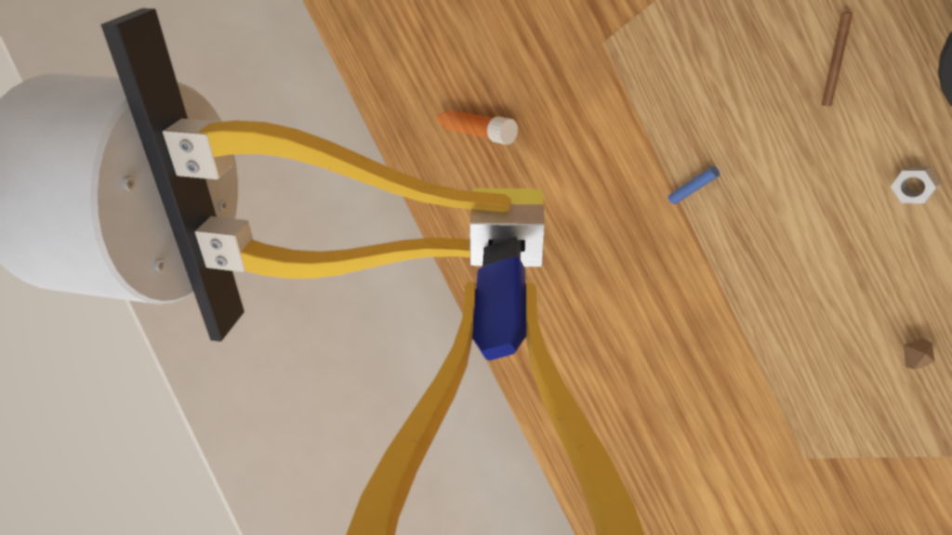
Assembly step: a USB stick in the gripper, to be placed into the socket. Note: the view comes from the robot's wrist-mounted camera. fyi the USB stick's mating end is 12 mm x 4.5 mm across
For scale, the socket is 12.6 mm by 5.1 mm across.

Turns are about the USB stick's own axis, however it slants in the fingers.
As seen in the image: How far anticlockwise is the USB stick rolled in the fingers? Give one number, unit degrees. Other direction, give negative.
25
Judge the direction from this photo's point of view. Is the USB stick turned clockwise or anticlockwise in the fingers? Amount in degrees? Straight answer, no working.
anticlockwise, 25 degrees
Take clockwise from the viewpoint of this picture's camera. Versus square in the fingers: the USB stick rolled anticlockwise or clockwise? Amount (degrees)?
anticlockwise, 25 degrees
